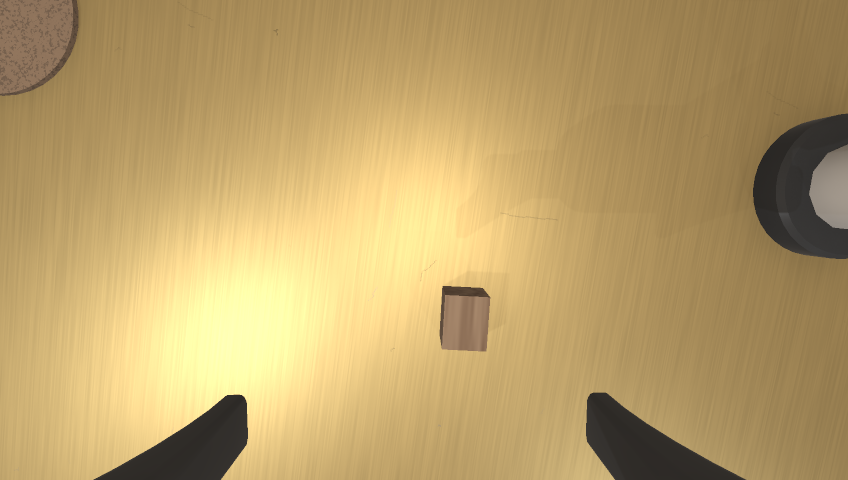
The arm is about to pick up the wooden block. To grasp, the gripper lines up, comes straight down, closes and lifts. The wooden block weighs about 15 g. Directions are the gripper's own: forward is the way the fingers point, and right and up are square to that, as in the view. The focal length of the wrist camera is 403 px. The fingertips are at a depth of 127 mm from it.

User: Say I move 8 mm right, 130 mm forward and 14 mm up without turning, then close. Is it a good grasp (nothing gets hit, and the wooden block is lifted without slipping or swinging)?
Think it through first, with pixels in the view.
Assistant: Open fingertips: (346, 289) and (514, 289)
Their height above the table: 12 mm
Way in: clear.
The fingers overlap it by 16 mm from their tips.
They meet a corner or a slope.
That's too steep for friction to hold.
Answer: No.

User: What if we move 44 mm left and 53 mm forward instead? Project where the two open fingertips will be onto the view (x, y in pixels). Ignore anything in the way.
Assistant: (197, 356) and (438, 355)

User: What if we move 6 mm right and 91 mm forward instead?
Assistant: (329, 330) and (527, 329)

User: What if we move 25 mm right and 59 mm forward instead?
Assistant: (356, 351) and (587, 350)

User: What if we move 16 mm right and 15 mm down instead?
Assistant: (301, 465) and (635, 462)
